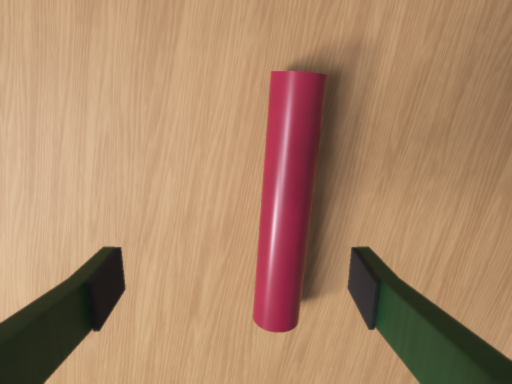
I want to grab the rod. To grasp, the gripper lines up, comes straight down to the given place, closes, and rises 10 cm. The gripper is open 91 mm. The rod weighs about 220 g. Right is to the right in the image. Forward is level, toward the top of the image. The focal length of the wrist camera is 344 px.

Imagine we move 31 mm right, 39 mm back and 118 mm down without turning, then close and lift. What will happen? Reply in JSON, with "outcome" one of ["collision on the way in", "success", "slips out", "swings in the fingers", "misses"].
{"outcome": "slips out"}

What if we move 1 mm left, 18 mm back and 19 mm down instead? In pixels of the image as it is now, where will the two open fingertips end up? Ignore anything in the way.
[139, 282] and [332, 281]

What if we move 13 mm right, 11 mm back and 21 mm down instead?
[170, 266] and [362, 266]

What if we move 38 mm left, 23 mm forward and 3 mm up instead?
[12, 216] and [256, 217]

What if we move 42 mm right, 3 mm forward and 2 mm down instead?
[228, 257] and [448, 256]
